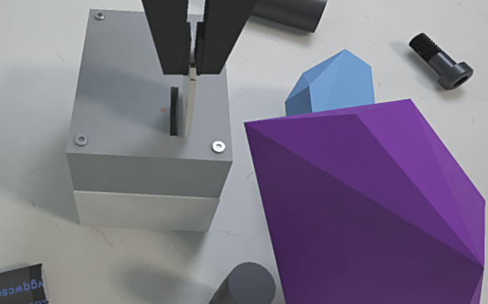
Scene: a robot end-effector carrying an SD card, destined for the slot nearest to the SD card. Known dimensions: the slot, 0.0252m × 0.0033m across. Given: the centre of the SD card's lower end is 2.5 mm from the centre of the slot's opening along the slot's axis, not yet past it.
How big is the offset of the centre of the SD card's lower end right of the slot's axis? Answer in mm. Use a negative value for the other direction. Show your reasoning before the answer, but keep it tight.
Lower end at (186, 111), slot at (174, 110)
Gap along the axis ≈ 2.5 mm
Pushed straight in, it lands at (185, 115)
Its miss has a component of 11.8 px right
Scale that way ≈ 2.45 px/mm
Offset = 11.8 / 2.45 = 4.8 mm
Answer: 4.8
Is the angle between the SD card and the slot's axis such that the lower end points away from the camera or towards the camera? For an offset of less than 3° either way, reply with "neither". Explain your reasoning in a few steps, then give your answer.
If it were straight, the SD card would be seen about 38° from end-on
It's seen about 38° from end-on
Its upper end leans 38 - 38 = 0°
Answer: neither
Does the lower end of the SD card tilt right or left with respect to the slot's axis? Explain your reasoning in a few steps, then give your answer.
Lower end at (186, 111)
30 mm back along its center line: (191, 59)
If it were straight, that would be at (195, 59)
The difference has a component of 3.9 px left
At about 2.88 px/mm, that's 3.9 / 2.88 = 1.4 mm
Its upper end leans asin(1.4 / 30) = 3° that way, so its lower end points right
Answer: right
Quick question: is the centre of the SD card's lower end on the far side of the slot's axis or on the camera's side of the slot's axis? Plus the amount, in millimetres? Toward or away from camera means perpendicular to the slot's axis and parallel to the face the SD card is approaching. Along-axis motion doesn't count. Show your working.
Lower end at (186, 111), slot at (174, 110)
Gap along the axis ≈ 2.5 mm
Pushed straight in, it lands at (185, 115)
Its miss has a component of 3.4 px towards the camera
Scale that way ≈ 1.94 px/mm
Offset = 3.4 / 1.94 = 1.8 mm
Answer: 1.8 mm to the camera's side
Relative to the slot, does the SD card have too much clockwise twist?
No.
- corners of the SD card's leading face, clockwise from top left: (182, 88), (187, 88), (190, 136), (184, 136)
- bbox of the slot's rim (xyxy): [170, 86, 178, 135]
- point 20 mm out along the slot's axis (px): (178, 77)
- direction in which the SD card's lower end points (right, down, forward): [0.01, 0.56, 0.83]
